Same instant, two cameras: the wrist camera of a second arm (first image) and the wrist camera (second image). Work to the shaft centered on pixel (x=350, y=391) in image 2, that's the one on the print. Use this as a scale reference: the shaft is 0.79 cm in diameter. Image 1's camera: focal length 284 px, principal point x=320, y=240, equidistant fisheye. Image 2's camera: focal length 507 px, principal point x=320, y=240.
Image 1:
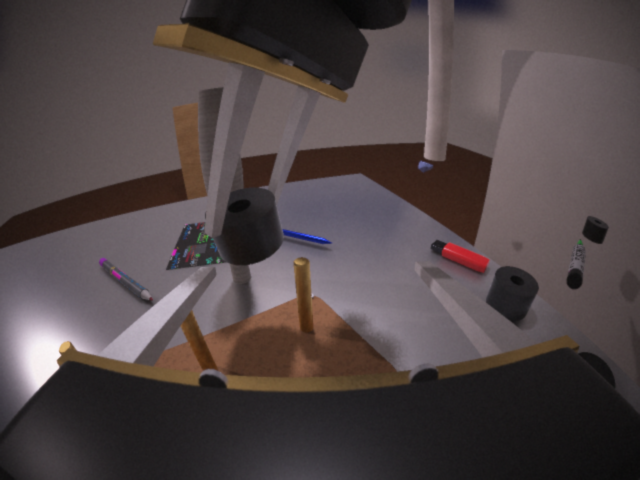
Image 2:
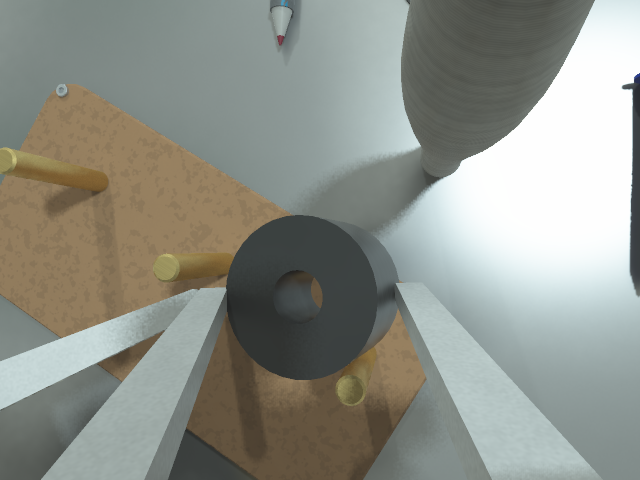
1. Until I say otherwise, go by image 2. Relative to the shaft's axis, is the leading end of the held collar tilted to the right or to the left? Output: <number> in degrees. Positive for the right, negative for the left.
11

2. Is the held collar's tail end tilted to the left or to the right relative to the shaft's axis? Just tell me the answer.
left

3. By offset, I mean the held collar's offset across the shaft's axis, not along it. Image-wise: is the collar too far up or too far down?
Too far up

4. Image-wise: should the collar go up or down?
Down

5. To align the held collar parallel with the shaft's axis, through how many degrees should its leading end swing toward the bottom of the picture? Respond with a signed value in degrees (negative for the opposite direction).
0
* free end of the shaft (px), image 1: x=301, y=260
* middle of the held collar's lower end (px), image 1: x=251, y=242
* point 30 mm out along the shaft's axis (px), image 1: x=297, y=202
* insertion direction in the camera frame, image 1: [0.03, 0.87, 0.50]
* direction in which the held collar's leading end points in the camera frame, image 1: [0.11, 0.77, 0.63]
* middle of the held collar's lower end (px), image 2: x=331, y=289
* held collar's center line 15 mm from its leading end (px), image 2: x=309, y=294
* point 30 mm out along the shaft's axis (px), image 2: x=333, y=433
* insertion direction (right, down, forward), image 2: [0.17, 0.02, 0.99]
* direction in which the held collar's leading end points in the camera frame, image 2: [0.35, 0.02, 0.94]
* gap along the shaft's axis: 6 mm
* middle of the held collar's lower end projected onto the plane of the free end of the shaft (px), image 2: x=335, y=287
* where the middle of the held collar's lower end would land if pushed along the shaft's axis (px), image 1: x=252, y=253

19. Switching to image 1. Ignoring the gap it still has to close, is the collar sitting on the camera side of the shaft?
No

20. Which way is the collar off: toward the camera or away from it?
Away from the camera, 13 mm.
